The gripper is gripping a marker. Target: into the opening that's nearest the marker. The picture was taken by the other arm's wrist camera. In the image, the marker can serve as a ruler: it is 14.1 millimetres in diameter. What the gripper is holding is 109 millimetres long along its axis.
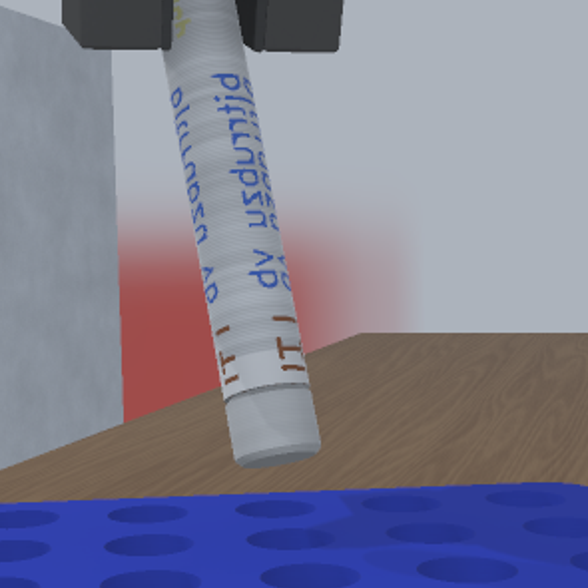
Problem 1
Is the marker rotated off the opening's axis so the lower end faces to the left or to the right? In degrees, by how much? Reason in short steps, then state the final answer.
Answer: Lower end at (279, 459)
50 mm back along its center line: (225, 172)
If it were straight, that would be at (272, 145)
The difference has a component of 49.6 px to the left
At about 6.12 px/mm, that's 49.6 / 6.12 = 8.1 mm
Its rear end leans asin(8.1 / 50) = 9° that way, so its lower end points to the right
=> Right, 9 degrees
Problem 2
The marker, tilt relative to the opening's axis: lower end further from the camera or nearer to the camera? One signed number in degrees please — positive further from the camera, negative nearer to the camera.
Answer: -19
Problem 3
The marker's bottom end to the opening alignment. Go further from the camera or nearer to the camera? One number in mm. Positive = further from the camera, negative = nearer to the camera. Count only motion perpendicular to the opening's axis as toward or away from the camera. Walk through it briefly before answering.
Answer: Lower end at (279, 459), opening at (291, 538)
Gap along the axis ≈ 13.4 mm
Pushed straight in, it lands at (281, 541)
Its miss has a component of 2.6 px nearer to the camera
Scale that way ≈ 1.48 px/mm
Offset = 2.6 / 1.48 = 1.8 mm
=> +1.8
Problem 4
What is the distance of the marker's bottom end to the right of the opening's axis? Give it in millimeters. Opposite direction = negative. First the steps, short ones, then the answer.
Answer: Lower end at (279, 459), opening at (291, 538)
Gap along the axis ≈ 13.4 mm
Pushed straight in, it lands at (281, 541)
Its miss has a component of 10.1 px to the left
Scale that way ≈ 6.17 px/mm
Offset = 10.1 / 6.17 = 1.6 mm
=> -1.6
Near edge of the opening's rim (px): (291, 550)
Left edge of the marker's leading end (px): (242, 466)
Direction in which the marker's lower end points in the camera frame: [0.17, 0.96, -0.23]
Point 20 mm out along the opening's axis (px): (288, 417)
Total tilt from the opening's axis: 21 degrees
